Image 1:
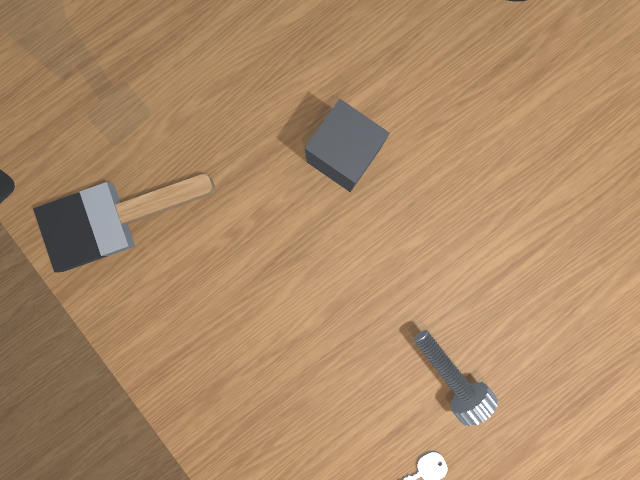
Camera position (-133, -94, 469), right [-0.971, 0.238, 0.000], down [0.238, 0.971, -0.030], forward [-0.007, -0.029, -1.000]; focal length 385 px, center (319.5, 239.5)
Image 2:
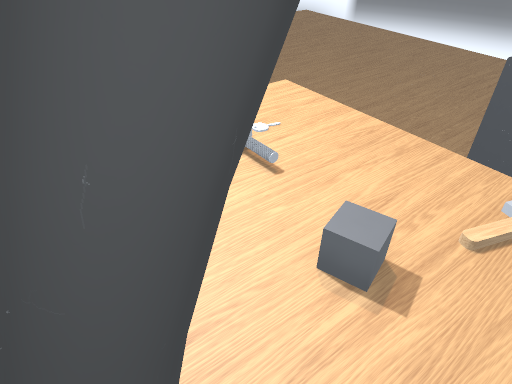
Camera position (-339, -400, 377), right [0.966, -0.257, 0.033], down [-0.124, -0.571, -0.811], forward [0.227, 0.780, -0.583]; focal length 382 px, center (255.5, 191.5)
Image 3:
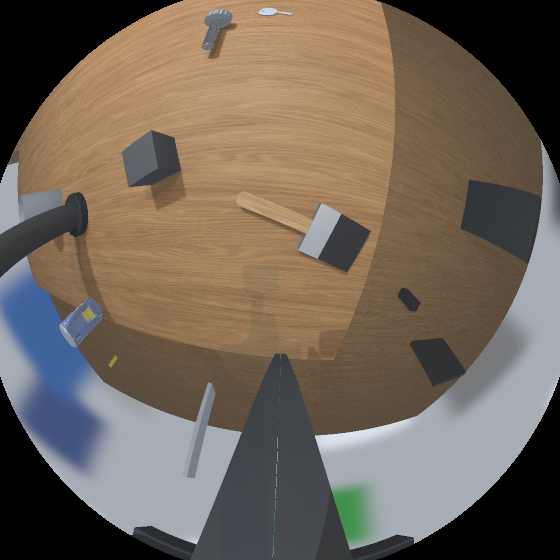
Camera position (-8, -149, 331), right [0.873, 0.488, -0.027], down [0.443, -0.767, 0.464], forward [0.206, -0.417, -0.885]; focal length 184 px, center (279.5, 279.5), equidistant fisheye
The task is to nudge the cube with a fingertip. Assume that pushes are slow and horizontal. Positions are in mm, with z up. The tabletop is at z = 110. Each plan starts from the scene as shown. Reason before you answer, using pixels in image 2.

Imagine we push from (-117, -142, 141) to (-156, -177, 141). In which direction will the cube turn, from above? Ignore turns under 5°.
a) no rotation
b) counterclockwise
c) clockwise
Center of mass: (355, 244)
Path: (394, 208) to (377, 236)
Looking along the push, its line passes 14 mm left of the center of mass.
Pushing on the left turns it clockwise.
Answer: c

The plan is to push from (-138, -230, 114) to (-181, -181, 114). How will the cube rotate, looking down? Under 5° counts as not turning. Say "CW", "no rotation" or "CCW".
Center of mass: (355, 244)
Path: (420, 297) to (349, 265)
Looking along the push, its line passes 7 mm left of the center of mass.
Pushing on the left turns it clockwise.
Answer: CW
